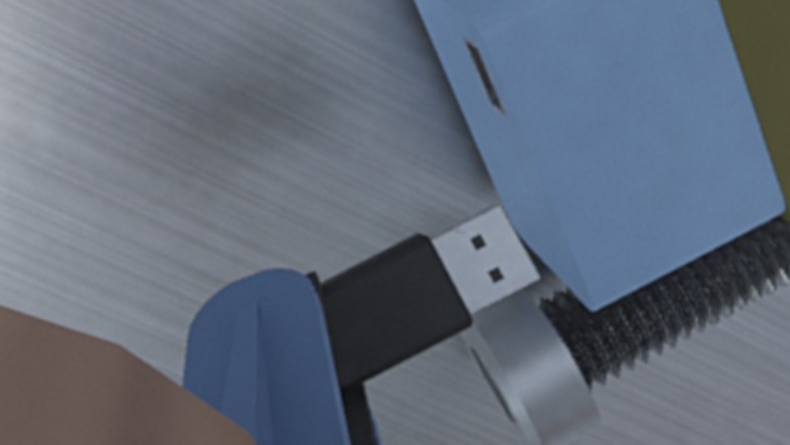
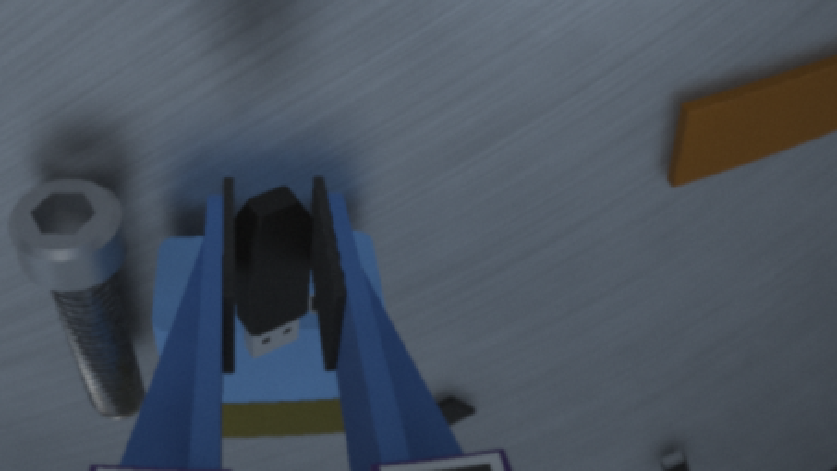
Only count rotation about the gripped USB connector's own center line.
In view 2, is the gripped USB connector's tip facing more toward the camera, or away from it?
Away
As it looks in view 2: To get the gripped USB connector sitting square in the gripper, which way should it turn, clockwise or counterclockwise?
Clockwise
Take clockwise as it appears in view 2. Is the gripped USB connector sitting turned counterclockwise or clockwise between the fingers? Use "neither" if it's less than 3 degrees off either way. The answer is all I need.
Counterclockwise
